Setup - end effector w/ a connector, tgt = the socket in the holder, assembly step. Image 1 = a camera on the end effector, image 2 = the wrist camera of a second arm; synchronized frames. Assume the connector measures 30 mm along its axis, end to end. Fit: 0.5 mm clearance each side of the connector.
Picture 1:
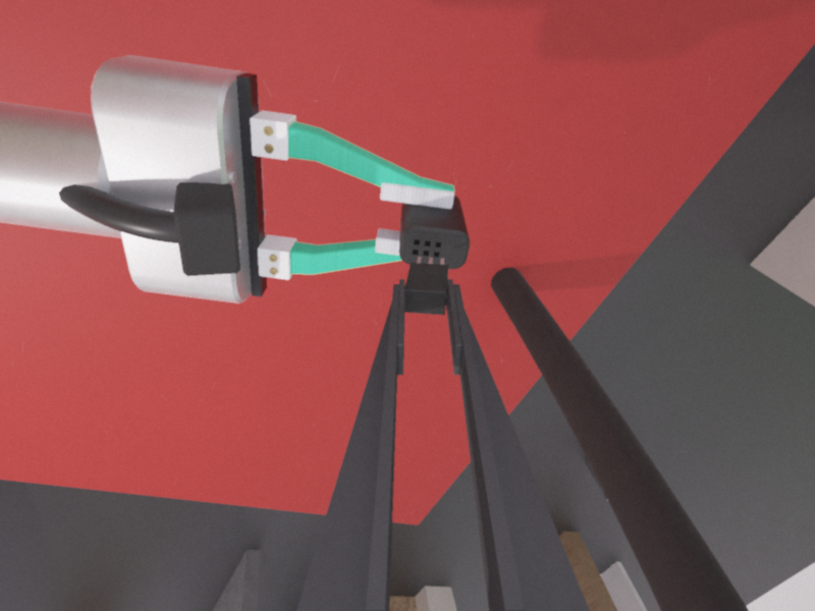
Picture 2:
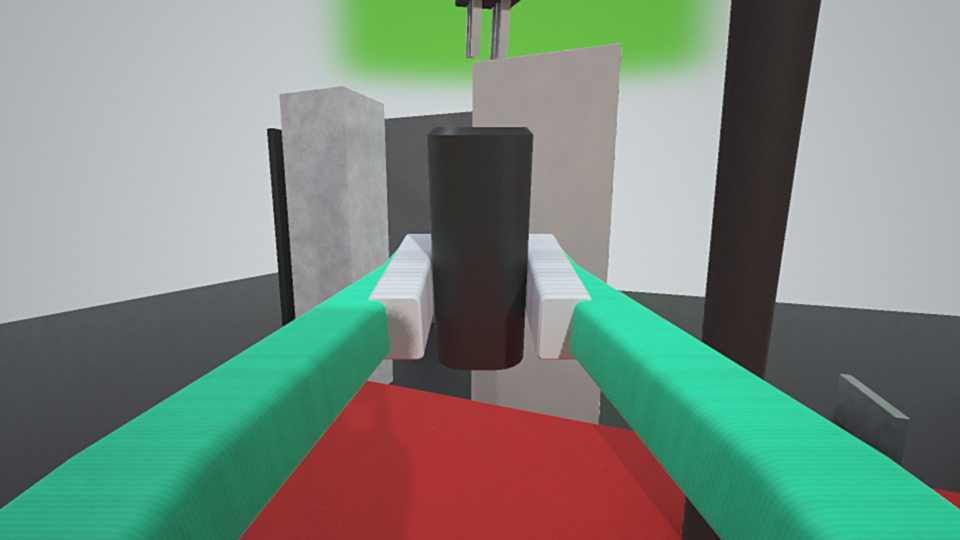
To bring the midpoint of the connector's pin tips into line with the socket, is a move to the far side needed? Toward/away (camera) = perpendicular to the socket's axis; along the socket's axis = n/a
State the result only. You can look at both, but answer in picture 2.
no

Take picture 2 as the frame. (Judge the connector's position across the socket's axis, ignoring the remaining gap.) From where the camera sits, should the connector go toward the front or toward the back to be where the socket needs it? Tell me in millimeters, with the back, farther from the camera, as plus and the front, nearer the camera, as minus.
-1.5 mm

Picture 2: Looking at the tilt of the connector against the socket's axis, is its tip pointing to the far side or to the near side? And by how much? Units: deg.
6° to the far side

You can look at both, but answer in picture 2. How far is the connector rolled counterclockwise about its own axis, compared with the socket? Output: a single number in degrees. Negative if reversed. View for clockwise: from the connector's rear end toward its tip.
7

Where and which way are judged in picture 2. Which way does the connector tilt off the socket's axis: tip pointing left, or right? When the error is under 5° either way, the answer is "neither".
neither

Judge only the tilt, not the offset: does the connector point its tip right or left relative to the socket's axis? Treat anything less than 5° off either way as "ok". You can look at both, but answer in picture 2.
ok

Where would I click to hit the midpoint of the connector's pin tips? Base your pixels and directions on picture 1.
[431, 263]

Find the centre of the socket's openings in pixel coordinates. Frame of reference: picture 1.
[427, 248]

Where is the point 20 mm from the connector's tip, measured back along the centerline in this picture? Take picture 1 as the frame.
[427, 288]

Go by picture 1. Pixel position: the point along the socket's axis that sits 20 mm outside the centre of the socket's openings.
[428, 269]

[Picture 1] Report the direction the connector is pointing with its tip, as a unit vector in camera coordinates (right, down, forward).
[0.11, -0.58, 0.81]

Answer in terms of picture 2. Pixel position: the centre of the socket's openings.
[480, 127]

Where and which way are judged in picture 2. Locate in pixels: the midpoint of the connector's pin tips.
[484, 58]

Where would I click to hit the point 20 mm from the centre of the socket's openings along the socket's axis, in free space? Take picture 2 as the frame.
[480, 13]

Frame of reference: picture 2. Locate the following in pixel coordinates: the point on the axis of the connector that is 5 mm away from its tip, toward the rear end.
[486, 28]

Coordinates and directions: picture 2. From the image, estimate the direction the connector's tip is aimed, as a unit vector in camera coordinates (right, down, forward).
[-0.05, 0.89, 0.45]

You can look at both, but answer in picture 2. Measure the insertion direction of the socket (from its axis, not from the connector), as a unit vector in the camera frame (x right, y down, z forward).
[0.00, 0.94, 0.35]

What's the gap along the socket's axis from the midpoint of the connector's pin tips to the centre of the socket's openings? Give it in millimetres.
12.8 mm

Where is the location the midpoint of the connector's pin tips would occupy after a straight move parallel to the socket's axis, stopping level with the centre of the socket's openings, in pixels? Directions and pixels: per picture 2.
[484, 127]

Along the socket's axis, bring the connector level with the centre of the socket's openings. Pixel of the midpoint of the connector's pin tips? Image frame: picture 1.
[430, 250]

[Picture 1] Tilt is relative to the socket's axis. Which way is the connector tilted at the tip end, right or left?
Right

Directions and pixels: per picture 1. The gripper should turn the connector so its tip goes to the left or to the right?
So the tip goes to the left.
